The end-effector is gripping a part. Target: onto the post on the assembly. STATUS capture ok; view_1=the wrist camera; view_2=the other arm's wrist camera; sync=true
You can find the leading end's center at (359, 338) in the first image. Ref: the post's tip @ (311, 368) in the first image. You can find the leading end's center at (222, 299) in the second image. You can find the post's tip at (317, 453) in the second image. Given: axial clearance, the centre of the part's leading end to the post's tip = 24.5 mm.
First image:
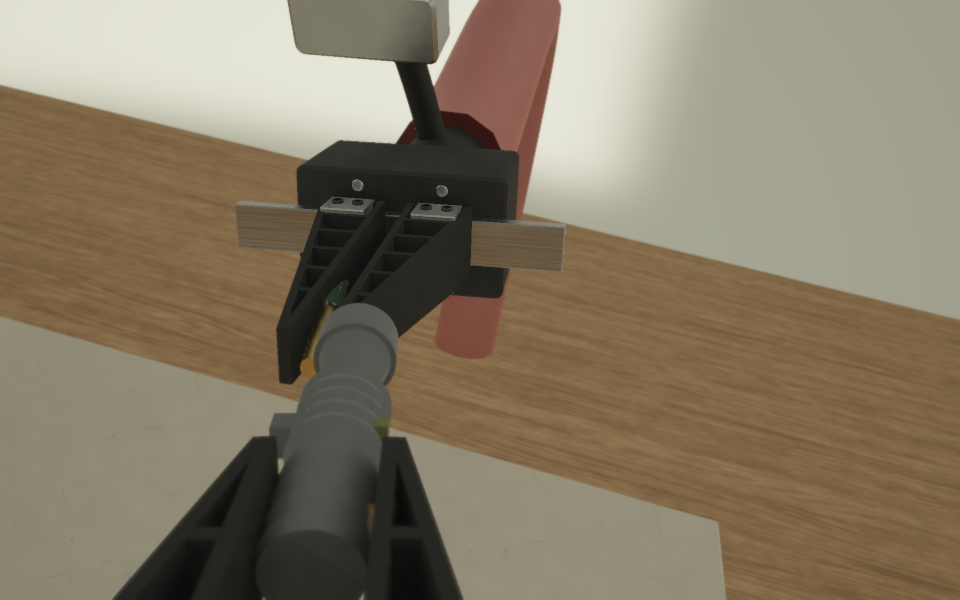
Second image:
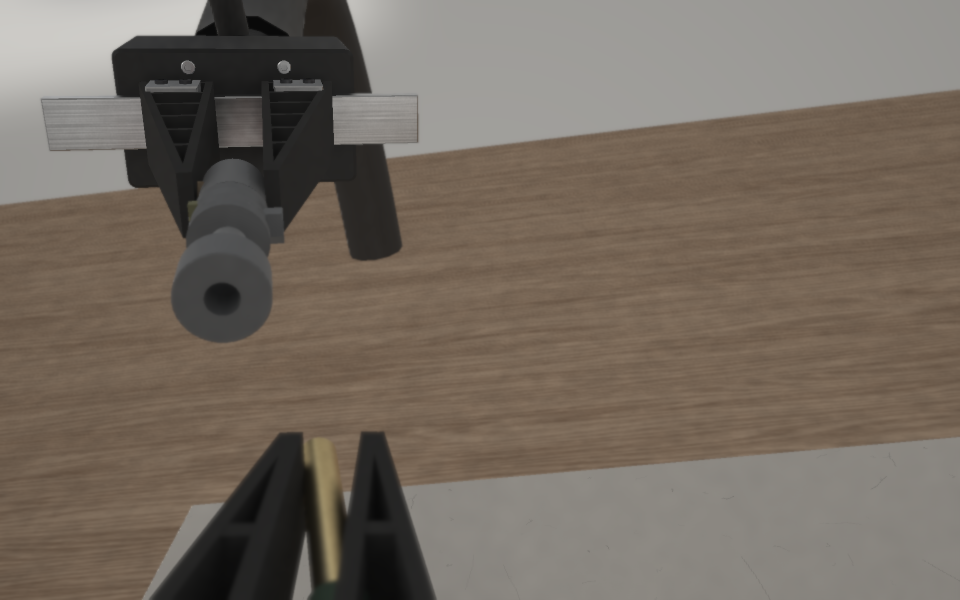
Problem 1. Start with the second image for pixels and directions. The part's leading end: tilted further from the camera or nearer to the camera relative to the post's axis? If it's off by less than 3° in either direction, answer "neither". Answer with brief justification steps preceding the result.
Leading end at (222, 299)
50 mm back along its center line: (231, 221)
If it were straight, that would be at (229, 223)
The difference has a component of 2.7 px nearer to the camera
At about 4.05 px/mm, that's 2.7 / 4.05 = 0.7 mm
Its tail end leans asin(0.7 / 50) = 1° that way, so its leading end points further from the camera
Final answer: neither
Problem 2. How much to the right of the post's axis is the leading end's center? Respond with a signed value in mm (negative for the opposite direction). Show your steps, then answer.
Leading end at (222, 299), post at (317, 453)
Gap along the axis ≈ 24.5 mm
Pushed straight on, it lands at (216, 354)
Its miss has a component of 97.7 px to the left
Scale that way ≈ 6.27 px/mm
Offset = 97.7 / 6.27 = 15.6 mm
Final answer: -15.6
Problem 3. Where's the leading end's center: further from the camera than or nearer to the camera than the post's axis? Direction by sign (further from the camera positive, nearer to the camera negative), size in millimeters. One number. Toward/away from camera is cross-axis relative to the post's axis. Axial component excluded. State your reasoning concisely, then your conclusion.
The second image: leading end at (222, 299), post at (317, 453)
The first image: leading end at (359, 338), post at (311, 368)
Let g be the gap along the axis, d the offset away from the second image's camera, and s the offset to the right in the second image
s ≈ -15.6 mm
In the second image it looks 30.6 mm out along the axis: 0.52 g - 0.85 d - 0.09 s = 30.6
In the first image it looks -9.3 mm out along the axis: 0.46 g + 0.84 d + 0.28 s = -9.3
Solving: g = 24.6 mm, d = -19.3 mm
Final answer: -19.3
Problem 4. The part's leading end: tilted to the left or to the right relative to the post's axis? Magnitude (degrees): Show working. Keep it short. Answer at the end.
Leading end at (222, 299)
50 mm back along its center line: (231, 221)
If it were straight, that would be at (229, 223)
The difference has a component of 1.4 px to the right
At about 4.37 px/mm, that's 1.4 / 4.37 = 0.3 mm
Its tail end leans asin(0.3 / 50) = 0° that way
Final answer: 0°
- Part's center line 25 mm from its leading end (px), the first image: (349, 388)
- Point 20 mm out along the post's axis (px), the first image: (301, 404)
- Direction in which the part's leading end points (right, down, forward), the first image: [-0.05, -0.36, 0.93]
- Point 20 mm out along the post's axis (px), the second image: (310, 398)
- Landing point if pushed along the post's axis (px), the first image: (366, 299)
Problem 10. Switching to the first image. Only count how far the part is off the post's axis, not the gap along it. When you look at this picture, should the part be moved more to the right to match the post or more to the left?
left
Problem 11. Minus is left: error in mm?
9.7 mm
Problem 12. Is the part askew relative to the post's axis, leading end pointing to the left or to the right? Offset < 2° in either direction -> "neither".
neither
